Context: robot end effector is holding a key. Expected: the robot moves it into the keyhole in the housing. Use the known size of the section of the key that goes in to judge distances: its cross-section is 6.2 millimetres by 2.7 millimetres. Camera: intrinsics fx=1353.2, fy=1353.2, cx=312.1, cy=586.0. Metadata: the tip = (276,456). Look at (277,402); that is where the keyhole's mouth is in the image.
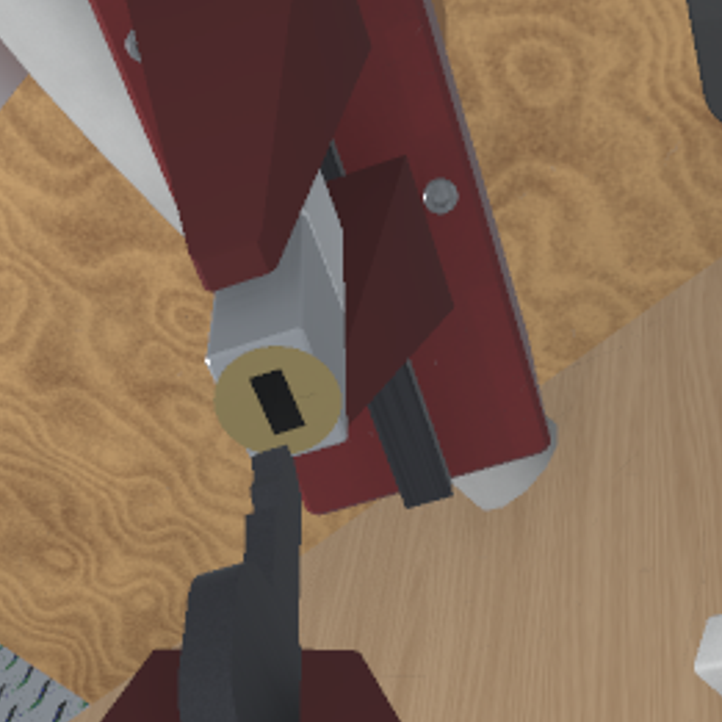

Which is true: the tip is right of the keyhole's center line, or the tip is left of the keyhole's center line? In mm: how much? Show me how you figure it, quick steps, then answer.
Tip at (276,456), keyhole at (277,402)
Gap along the axis ≈ 9.2 mm
Pushed straight in, it lands at (279,401)
Its miss has a component of 1.7 px right
Scale that way ≈ 10.5 px/mm
Offset = 1.7 / 10.5 = 0.2 mm
=> right, 0.2 mm

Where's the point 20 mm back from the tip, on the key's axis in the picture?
(269,601)

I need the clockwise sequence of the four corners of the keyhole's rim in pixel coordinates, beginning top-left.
(248,378), (281,368), (305,425), (274,435)

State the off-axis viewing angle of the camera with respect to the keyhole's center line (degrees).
32°

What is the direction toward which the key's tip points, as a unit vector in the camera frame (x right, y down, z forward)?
[0.01, -0.65, 0.76]

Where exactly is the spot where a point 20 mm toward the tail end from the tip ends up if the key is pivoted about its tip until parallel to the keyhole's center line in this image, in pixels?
(269,601)

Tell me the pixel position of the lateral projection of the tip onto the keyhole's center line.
(274,457)

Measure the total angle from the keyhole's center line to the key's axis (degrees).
0°
